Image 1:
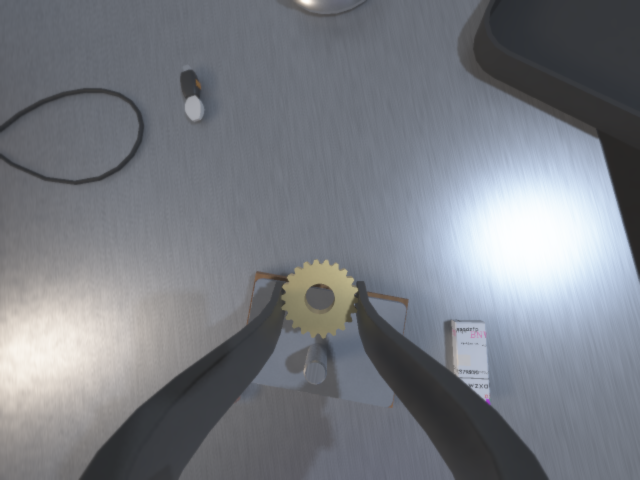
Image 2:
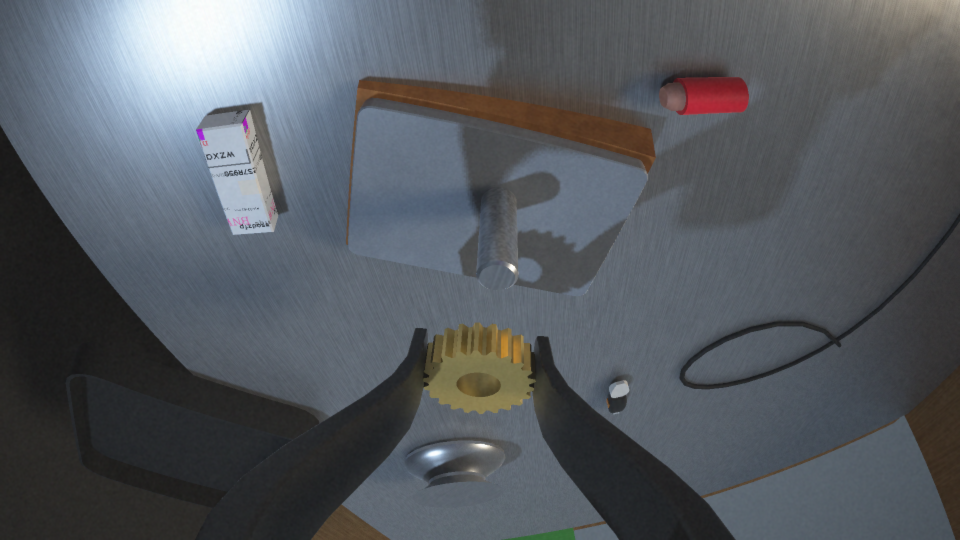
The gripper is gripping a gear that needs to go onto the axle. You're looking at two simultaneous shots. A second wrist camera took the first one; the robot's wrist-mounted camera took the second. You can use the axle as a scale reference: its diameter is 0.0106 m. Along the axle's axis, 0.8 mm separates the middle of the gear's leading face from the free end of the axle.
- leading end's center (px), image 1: (320, 295)
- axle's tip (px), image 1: (315, 372)
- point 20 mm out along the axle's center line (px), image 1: (313, 390)
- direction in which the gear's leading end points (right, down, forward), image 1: [0.02, 0.03, 1.00]
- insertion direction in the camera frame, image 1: [0.02, 0.07, 1.00]
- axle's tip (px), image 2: (497, 277)
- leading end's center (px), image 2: (480, 358)
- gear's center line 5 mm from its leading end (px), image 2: (479, 371)
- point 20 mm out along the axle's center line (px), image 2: (495, 342)
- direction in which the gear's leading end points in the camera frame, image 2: [0.04, -0.68, 0.73]
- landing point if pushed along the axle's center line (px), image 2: (480, 356)
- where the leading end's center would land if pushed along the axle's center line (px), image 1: (320, 295)

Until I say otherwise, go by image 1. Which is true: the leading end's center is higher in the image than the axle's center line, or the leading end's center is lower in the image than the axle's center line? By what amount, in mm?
34.6 mm higher

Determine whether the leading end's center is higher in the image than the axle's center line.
yes

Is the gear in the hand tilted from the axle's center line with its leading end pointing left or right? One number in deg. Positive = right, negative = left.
-0.1

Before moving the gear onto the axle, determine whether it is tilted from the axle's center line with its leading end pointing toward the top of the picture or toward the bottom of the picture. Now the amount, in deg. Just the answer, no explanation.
2.3 deg up

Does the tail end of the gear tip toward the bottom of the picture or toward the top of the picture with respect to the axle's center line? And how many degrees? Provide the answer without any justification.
2.3 deg down

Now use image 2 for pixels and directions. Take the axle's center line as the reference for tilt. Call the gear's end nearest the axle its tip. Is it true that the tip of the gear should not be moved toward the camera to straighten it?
No

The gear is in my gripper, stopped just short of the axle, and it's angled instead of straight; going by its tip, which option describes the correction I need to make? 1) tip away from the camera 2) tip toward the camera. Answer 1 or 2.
2
